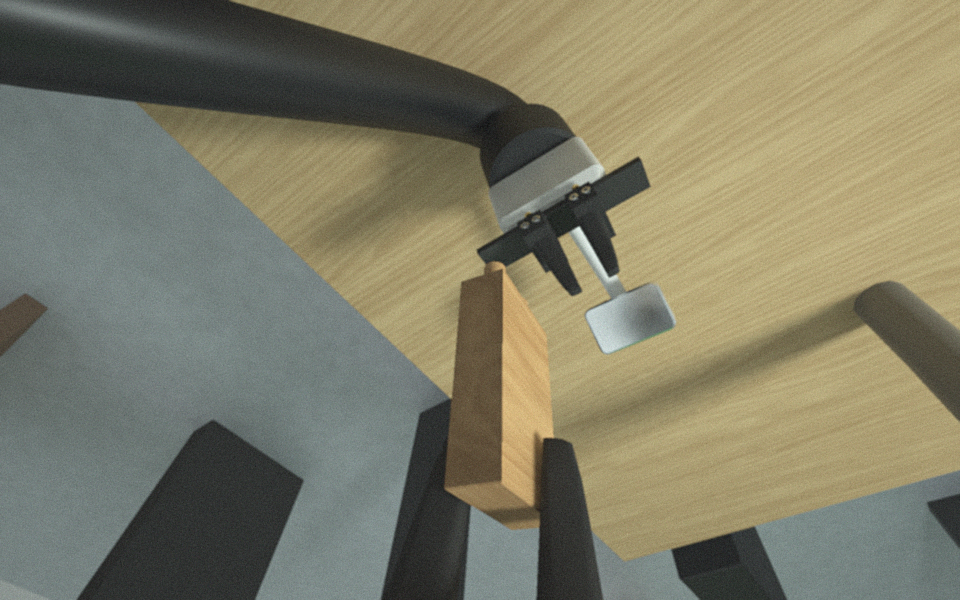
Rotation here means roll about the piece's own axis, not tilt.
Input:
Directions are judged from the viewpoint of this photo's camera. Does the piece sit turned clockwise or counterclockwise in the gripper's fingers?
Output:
counterclockwise

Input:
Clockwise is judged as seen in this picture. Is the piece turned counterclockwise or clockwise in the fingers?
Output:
counterclockwise

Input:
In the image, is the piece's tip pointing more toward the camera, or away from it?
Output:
away

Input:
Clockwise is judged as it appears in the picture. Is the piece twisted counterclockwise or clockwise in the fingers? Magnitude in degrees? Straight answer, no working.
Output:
22 degrees counterclockwise
